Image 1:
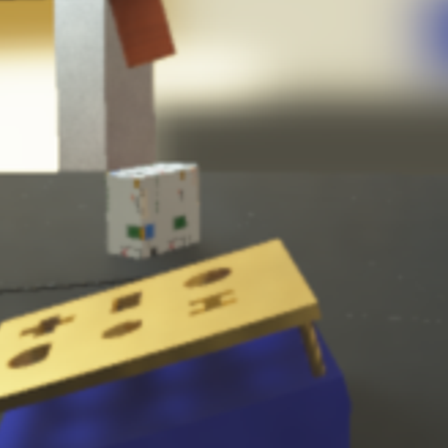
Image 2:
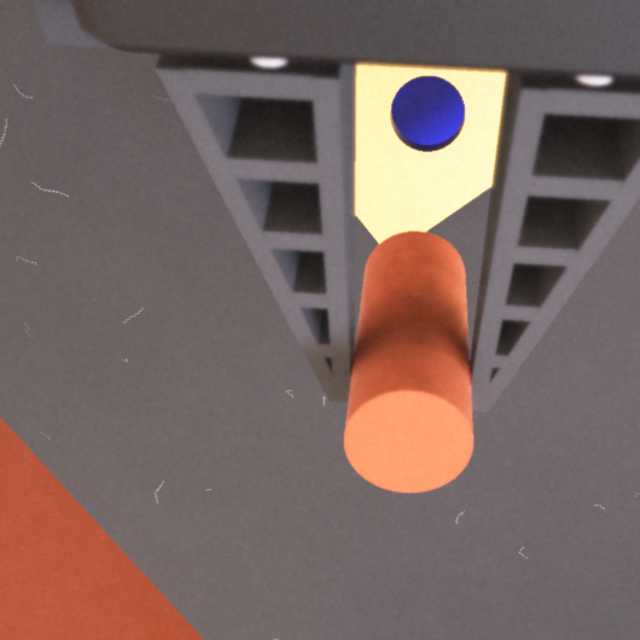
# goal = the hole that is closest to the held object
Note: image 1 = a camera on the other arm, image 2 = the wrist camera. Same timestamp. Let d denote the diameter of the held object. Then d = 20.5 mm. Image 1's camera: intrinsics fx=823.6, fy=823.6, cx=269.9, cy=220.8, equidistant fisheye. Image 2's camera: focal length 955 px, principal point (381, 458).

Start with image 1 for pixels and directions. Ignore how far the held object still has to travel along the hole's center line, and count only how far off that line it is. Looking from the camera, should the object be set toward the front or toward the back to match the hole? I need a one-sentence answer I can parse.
It should be set toward the front.
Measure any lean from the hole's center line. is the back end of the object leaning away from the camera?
yes
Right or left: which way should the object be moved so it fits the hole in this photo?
left
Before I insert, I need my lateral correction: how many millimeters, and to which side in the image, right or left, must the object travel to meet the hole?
4 mm, left
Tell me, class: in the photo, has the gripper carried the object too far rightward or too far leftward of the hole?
It has carried it too far rightward.
